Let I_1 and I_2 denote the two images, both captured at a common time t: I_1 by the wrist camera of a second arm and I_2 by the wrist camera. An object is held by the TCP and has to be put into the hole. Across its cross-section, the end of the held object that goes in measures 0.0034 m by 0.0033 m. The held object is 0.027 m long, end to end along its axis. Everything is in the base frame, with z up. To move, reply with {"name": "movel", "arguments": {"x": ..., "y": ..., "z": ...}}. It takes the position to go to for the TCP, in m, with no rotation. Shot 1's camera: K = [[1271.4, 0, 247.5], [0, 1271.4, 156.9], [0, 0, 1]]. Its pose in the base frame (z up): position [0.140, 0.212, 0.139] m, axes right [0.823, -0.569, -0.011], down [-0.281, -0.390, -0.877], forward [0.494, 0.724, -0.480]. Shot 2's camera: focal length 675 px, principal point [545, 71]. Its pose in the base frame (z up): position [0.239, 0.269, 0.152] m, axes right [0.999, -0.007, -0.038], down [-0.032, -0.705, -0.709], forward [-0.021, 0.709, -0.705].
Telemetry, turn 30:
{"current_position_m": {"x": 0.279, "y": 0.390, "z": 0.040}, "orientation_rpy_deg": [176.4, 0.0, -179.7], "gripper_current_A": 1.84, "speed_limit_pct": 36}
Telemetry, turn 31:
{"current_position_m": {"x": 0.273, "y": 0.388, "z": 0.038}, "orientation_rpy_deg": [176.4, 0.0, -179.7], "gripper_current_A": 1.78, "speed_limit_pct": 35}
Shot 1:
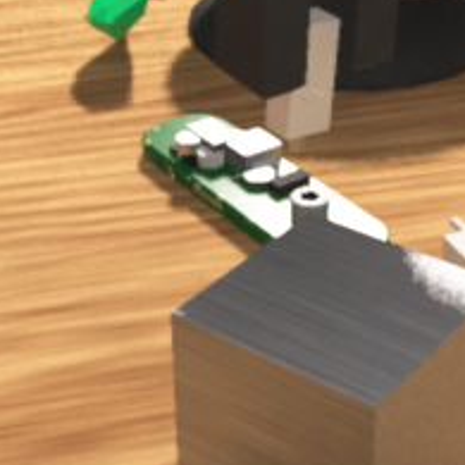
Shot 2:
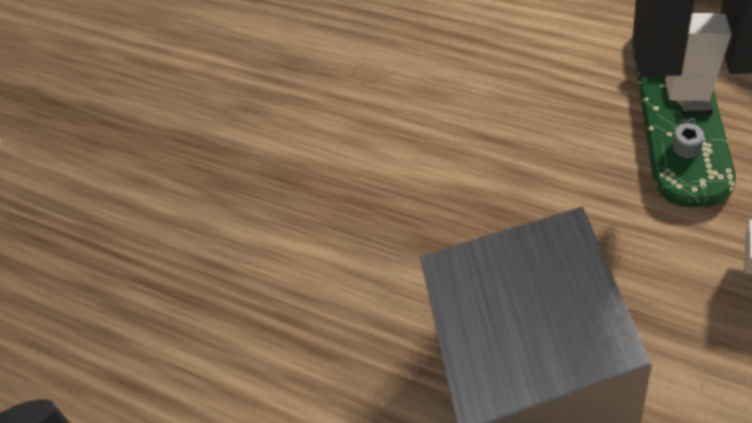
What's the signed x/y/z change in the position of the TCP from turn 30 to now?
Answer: {"x": -0.006, "y": -0.002, "z": -0.002}
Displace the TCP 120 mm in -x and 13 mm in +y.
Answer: {"name": "movel", "arguments": {"x": 0.153, "y": 0.401, "z": 0.038}}
